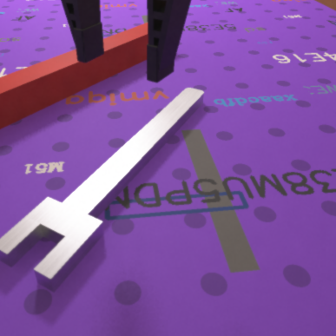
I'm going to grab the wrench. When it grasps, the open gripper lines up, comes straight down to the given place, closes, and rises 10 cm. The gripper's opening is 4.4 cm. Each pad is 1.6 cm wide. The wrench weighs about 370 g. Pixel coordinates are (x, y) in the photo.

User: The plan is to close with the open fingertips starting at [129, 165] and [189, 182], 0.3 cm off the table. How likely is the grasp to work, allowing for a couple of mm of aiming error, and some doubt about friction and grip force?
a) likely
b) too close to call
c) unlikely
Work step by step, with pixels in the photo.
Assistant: Way in: a finger hits the wrench at [121, 163].
Answer: c
